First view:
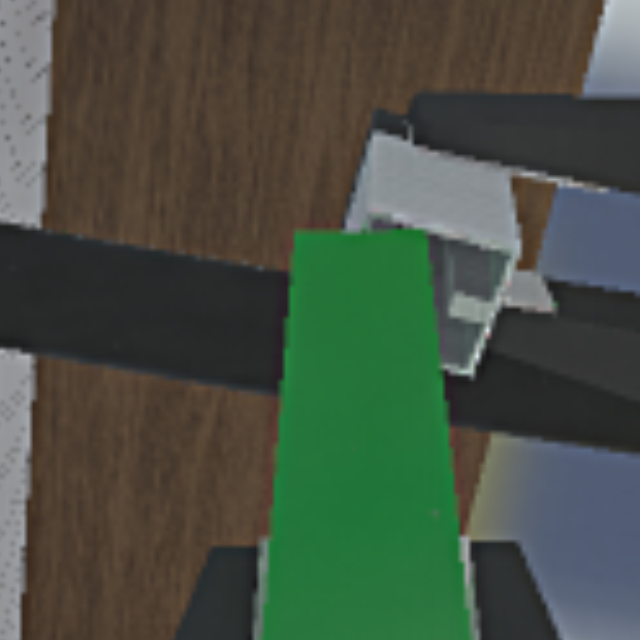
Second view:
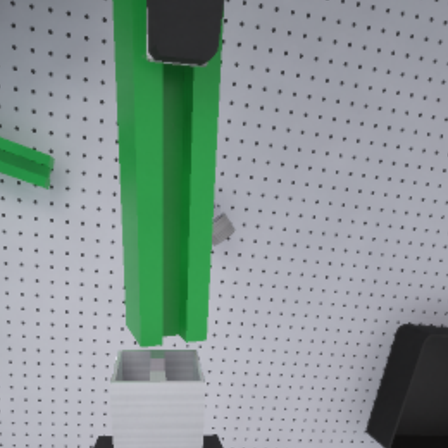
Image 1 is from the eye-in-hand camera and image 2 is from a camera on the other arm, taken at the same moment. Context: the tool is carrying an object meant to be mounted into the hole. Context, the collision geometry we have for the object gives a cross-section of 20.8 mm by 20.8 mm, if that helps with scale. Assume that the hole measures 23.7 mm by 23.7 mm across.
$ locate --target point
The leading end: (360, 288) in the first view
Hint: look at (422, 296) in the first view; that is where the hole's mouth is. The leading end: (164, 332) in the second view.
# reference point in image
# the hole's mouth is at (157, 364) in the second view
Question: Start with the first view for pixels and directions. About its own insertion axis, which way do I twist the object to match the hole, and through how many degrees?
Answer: Clockwise, through 15.7 degrees.
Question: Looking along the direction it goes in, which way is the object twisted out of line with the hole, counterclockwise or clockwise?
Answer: It's twisted 15.7° counterclockwise out of line.
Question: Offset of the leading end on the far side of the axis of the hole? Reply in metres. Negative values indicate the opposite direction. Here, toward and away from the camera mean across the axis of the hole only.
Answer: -0.0051
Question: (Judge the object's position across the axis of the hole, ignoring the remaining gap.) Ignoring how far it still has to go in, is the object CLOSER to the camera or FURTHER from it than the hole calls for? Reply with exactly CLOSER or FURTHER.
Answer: CLOSER
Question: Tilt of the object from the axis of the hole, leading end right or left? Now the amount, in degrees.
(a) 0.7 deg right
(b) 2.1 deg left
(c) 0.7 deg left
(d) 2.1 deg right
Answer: b
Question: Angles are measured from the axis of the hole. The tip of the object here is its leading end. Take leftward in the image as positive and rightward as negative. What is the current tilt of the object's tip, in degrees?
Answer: 2.1°
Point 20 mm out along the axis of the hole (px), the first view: (424, 360)
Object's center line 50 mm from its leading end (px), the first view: (363, 483)
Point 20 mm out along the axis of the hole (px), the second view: (157, 298)
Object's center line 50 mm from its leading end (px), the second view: (165, 154)
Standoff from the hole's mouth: 0.0065 m
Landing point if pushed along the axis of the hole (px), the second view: (164, 351)
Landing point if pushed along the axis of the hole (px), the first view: (362, 268)
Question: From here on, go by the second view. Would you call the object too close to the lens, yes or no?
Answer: No
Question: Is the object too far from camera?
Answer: Yes
